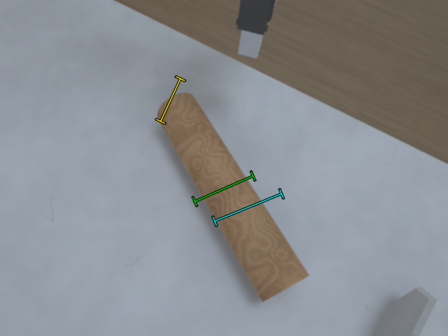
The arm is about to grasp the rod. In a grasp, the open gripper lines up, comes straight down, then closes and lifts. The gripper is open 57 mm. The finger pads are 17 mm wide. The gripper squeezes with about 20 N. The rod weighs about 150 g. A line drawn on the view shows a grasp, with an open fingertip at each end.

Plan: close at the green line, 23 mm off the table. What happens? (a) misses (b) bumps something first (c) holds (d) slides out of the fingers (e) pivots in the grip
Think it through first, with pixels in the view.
Open fingertips: (194, 201) and (253, 175)
Way in: clear.
The fingers overlap it by 19 mm from their tips.
Width at the pads: 41 mm
Once gripped, the pads press on it about 5° from head-on.
Weight: about 150 g
Center of mass: (224, 187), 1 mm horizontally from the middle of where it's gripped
The pads can hold that.
Answer: c
